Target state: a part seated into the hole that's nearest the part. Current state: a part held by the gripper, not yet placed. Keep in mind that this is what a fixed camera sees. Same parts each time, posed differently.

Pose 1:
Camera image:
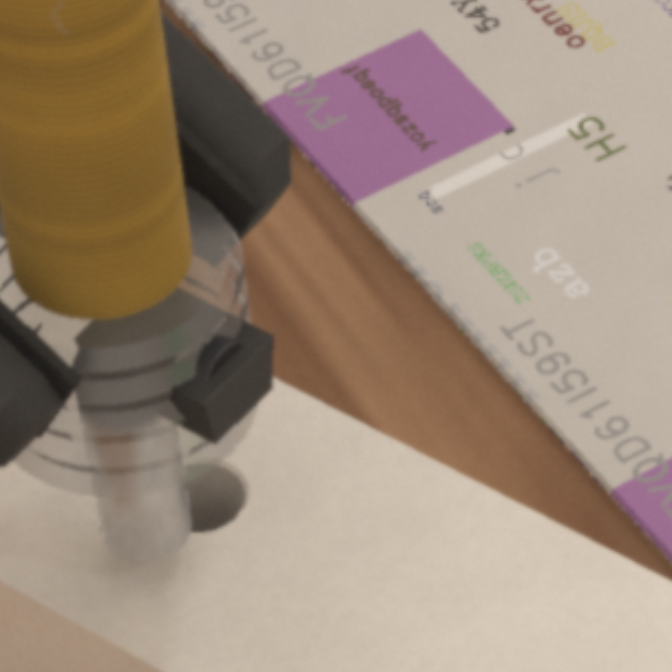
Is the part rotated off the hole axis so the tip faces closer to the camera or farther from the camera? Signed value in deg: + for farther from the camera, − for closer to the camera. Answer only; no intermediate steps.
-2

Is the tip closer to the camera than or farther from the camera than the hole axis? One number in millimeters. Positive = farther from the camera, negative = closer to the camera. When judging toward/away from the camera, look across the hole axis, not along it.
-3.9

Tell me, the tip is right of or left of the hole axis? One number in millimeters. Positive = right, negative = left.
-3.9

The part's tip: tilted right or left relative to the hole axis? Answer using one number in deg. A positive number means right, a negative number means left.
-2

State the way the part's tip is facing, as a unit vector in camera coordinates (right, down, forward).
[-0.02, 0.61, 0.79]

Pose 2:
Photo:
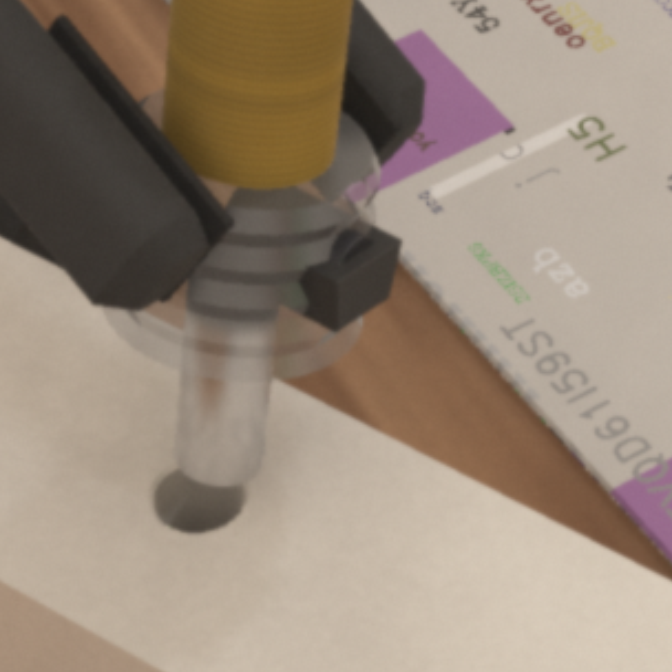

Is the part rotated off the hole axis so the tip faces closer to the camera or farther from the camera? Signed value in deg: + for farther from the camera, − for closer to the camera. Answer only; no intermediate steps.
-11

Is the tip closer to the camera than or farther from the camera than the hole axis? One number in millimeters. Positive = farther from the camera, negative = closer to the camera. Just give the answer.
1.0

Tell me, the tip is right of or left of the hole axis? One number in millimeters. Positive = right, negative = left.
1.8

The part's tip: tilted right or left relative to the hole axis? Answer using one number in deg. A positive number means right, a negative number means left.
-13

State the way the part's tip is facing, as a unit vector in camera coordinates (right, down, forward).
[-0.17, 0.75, 0.65]

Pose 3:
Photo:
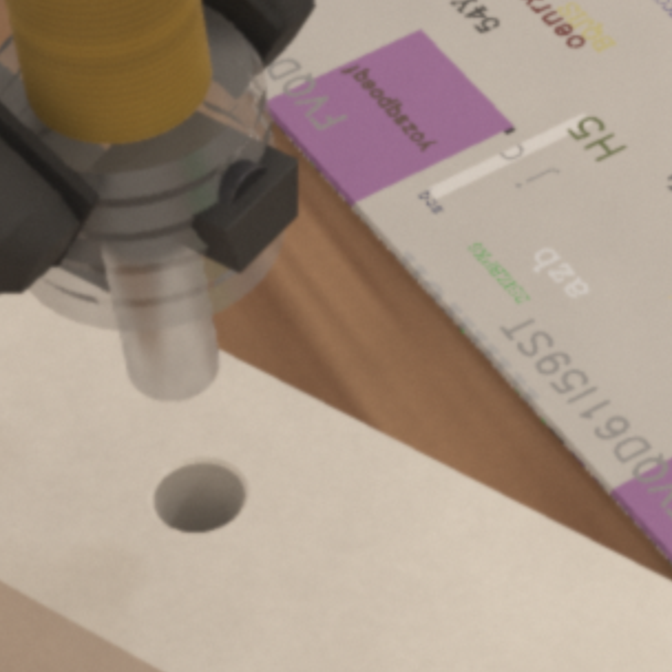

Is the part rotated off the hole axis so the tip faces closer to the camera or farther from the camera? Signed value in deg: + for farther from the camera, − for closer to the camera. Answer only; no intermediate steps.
0

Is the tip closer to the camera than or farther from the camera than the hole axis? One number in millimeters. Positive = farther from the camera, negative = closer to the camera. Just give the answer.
0.0

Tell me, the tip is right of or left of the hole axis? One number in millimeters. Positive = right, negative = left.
0.0

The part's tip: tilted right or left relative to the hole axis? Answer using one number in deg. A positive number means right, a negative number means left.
0

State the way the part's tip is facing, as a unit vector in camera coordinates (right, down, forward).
[0.01, 0.58, 0.81]

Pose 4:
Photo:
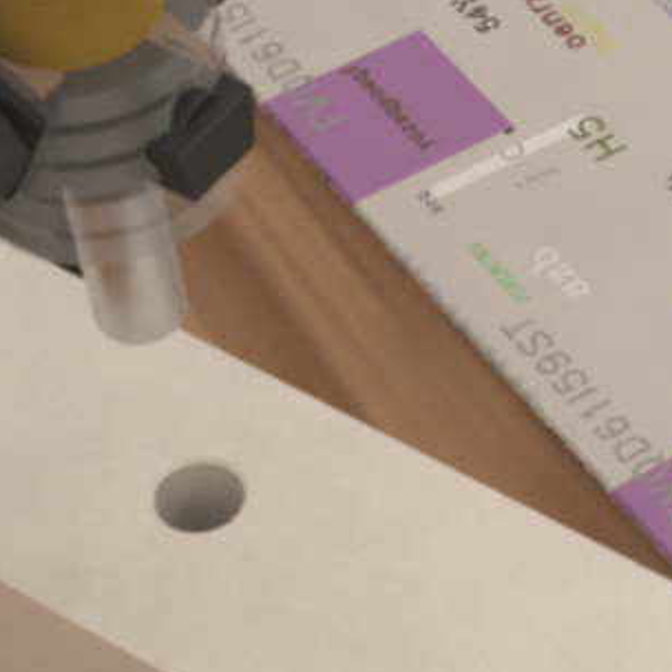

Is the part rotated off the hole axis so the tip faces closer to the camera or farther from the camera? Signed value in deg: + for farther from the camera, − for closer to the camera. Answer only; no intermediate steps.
-2

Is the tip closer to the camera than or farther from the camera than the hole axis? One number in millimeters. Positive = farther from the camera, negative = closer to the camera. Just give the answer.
1.7

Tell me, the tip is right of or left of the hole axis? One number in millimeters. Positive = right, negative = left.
-1.4

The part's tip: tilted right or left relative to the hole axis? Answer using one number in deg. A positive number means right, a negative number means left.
1

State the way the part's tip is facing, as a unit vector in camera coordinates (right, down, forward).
[0.04, 0.60, 0.80]

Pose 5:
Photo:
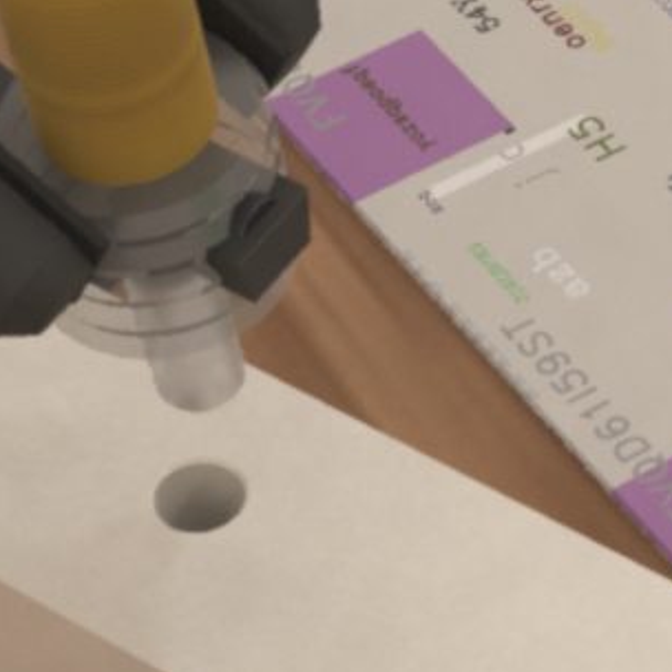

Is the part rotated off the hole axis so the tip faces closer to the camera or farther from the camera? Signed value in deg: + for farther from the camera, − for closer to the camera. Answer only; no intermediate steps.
4

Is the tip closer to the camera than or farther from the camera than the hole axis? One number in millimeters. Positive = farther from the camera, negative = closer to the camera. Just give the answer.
1.1

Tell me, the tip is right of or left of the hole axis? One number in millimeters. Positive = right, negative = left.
1.6

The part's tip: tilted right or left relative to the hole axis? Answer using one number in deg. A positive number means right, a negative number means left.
3

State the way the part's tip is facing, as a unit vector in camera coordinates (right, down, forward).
[0.05, 0.52, 0.85]

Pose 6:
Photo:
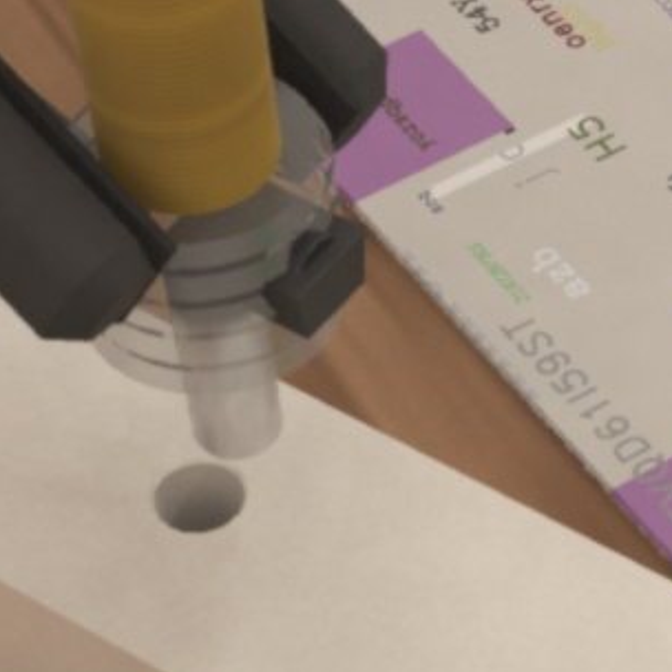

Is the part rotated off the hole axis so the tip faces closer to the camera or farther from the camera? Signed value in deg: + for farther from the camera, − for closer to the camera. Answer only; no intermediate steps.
0

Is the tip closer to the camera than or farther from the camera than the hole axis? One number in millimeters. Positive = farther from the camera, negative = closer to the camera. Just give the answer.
-1.0

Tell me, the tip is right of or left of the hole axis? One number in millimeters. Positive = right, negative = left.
3.5

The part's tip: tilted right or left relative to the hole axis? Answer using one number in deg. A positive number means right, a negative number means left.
0

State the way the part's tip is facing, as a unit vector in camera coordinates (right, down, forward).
[0.01, 0.58, 0.81]

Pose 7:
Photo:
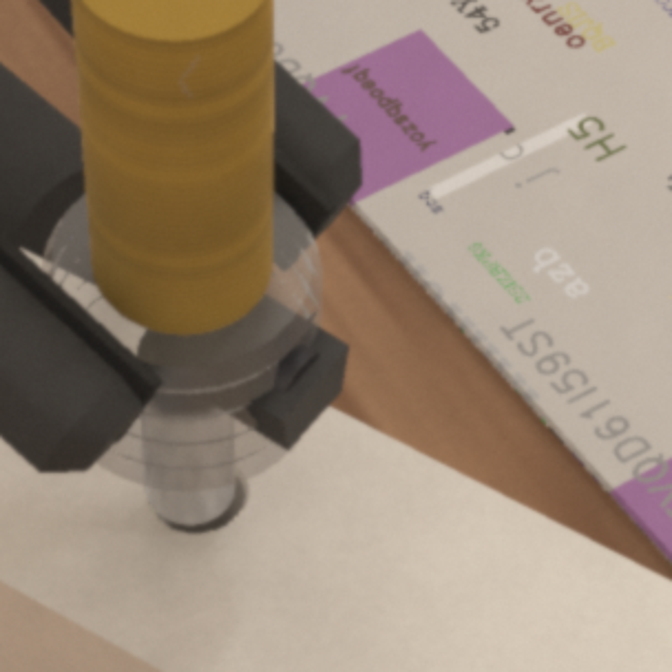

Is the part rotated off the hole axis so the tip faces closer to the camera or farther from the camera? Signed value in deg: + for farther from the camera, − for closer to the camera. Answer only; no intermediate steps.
8

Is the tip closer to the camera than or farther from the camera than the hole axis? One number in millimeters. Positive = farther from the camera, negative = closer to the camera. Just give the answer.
-1.1

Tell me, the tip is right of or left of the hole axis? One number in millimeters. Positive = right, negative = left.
-0.5

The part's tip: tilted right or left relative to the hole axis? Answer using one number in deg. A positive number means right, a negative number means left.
-5

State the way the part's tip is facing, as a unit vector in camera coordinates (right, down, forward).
[-0.11, 0.48, 0.87]
